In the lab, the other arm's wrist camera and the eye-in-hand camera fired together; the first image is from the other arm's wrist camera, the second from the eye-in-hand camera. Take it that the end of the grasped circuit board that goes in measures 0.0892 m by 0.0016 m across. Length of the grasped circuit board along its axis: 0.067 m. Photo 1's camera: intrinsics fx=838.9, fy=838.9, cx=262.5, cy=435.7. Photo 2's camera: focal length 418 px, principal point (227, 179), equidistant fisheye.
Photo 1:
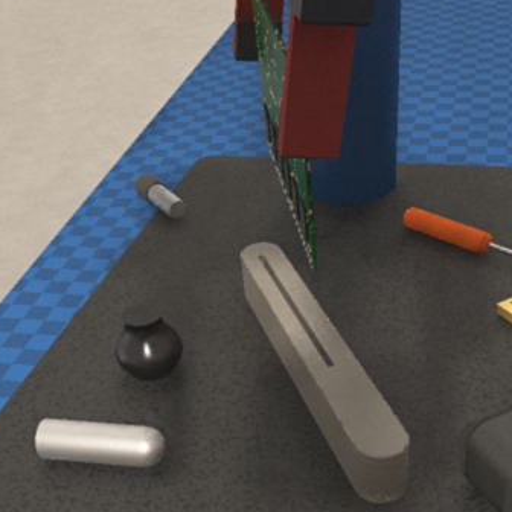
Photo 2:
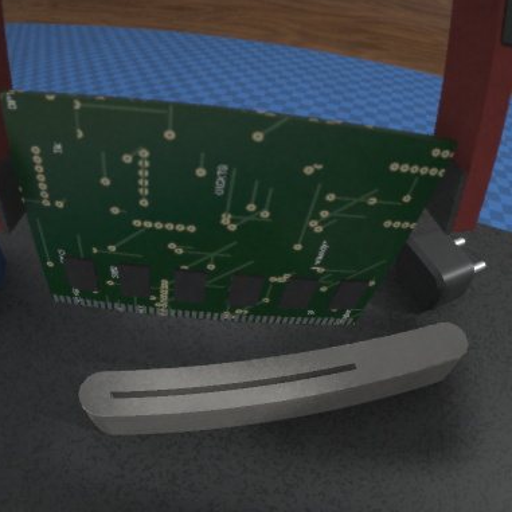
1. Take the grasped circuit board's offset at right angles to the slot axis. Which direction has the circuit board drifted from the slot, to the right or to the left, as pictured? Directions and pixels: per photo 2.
It has drifted to the left.
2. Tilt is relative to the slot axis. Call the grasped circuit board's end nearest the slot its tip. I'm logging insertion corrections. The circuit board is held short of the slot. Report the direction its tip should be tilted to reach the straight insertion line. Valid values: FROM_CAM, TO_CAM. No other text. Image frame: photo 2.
TO_CAM
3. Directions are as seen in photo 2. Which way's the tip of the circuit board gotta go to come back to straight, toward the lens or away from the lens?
Toward
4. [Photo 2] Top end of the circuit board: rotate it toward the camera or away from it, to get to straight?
Away
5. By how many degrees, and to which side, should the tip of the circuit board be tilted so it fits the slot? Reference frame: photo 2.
7° to the right
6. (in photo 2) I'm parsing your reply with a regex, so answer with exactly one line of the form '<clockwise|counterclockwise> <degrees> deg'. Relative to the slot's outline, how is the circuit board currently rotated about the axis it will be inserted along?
clockwise 8 deg
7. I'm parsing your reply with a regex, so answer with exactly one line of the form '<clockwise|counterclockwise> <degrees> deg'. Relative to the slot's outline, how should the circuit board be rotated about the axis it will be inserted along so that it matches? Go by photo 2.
counterclockwise 8 deg
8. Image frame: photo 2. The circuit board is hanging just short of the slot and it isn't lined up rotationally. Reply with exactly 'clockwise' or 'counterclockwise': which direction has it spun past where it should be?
clockwise
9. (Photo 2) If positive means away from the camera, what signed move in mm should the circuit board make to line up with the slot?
-3.5 mm
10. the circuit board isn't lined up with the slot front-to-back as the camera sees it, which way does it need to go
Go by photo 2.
forward, toward the camera
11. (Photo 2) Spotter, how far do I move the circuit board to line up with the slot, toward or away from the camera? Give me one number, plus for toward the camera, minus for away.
+3.5 mm
